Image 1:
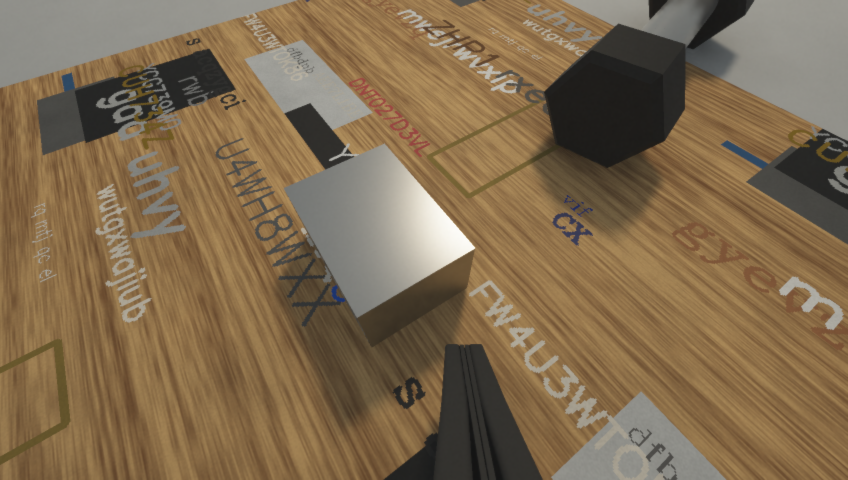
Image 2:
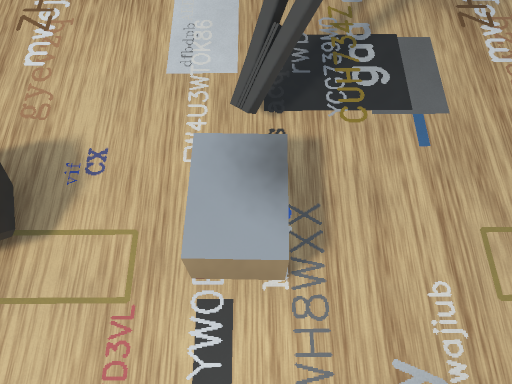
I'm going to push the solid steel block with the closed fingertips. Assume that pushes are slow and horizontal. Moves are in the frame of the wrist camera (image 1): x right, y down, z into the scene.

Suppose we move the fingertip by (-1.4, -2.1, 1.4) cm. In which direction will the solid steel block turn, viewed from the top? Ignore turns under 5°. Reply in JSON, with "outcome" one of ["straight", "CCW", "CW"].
{"outcome": "straight"}

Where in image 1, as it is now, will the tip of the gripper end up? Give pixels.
(417, 281)
